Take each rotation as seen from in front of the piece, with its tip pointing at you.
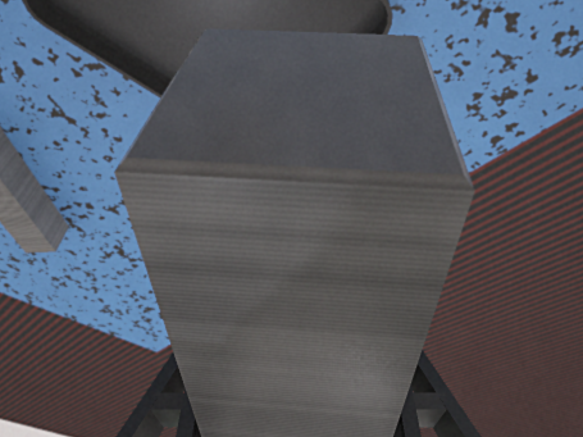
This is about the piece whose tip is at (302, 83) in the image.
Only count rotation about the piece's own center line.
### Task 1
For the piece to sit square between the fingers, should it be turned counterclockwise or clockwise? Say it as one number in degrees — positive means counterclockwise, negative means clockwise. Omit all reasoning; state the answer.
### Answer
4
